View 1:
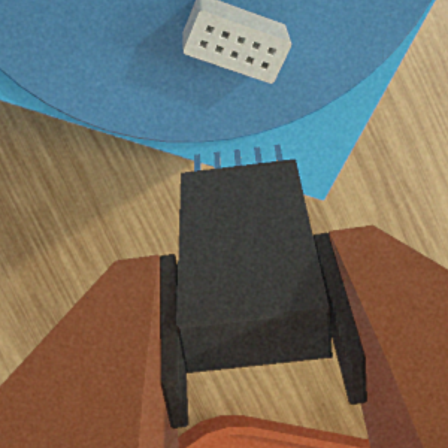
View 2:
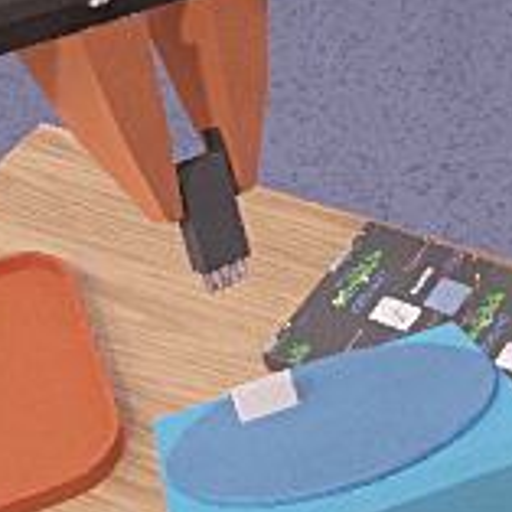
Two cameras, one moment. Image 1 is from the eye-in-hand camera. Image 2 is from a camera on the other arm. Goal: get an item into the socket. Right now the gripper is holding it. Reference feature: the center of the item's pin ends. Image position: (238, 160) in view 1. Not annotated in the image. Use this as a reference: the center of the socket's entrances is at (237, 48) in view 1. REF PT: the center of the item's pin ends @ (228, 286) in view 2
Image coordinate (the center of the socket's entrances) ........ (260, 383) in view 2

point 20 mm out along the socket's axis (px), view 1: (248, 110)
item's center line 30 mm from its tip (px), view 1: (254, 323)
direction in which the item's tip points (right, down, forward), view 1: [-0.01, -0.47, 0.88]
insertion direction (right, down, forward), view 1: [-0.04, -0.49, 0.87]
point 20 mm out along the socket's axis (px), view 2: (237, 310)
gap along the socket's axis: 25.1 mm
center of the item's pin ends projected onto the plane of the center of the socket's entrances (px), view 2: (258, 378)
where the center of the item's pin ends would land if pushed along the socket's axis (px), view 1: (226, 74)
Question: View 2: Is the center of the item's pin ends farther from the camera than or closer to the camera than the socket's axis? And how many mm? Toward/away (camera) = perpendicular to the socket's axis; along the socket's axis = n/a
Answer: farther, 4.8 mm
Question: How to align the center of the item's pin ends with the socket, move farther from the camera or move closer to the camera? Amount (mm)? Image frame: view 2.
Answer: closer, 4.8 mm
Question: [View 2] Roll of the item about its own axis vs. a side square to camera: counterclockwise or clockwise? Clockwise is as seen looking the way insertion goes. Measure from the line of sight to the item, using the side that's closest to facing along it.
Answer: counterclockwise
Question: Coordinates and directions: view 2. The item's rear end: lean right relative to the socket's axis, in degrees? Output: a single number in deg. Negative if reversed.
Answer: 2.0
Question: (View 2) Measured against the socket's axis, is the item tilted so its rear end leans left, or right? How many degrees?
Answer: right, 2.0°
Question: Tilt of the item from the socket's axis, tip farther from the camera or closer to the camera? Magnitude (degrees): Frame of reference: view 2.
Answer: farther, 0.8°
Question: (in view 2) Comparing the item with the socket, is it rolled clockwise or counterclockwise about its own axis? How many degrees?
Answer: counterclockwise, 29.1°
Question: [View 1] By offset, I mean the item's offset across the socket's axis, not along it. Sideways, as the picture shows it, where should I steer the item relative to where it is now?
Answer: Further right
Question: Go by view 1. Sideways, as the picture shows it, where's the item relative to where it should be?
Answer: Too far left
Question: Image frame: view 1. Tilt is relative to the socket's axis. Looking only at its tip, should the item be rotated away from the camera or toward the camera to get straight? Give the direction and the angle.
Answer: Toward the camera, 1.7°
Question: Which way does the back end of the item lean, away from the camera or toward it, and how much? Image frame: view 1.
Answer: Toward the camera, 1.7 degrees.
